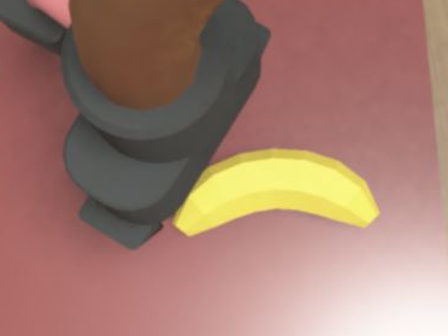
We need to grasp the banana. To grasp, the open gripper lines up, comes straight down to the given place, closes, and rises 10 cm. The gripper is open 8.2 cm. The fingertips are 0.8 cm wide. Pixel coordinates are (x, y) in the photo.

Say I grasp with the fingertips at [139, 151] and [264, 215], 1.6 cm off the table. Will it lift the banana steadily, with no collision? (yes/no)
no
